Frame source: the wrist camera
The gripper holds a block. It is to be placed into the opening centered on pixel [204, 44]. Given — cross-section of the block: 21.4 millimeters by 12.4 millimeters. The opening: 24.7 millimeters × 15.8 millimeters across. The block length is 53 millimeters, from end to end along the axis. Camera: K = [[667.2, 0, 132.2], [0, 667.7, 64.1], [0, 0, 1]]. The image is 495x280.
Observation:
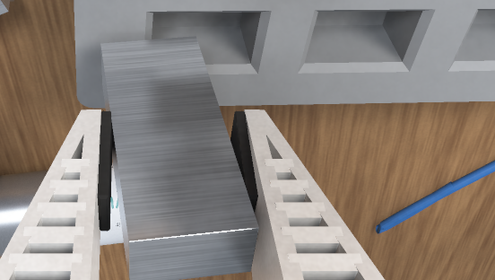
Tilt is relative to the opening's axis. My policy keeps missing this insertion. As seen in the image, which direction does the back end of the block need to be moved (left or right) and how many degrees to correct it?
Left, 4 degrees
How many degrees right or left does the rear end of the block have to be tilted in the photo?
4° left.
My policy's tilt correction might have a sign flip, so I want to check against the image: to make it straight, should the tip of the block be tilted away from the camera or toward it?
The tip should be tilted toward the camera.
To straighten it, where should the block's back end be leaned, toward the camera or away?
It should be leaned away from the camera.
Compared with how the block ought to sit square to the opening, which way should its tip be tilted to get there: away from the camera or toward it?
Toward it
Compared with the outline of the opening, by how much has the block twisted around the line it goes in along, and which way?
Anticlockwise, 2°.
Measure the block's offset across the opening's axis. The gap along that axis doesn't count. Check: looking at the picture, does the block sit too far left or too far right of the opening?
Too far left
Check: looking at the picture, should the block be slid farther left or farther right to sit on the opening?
Farther right
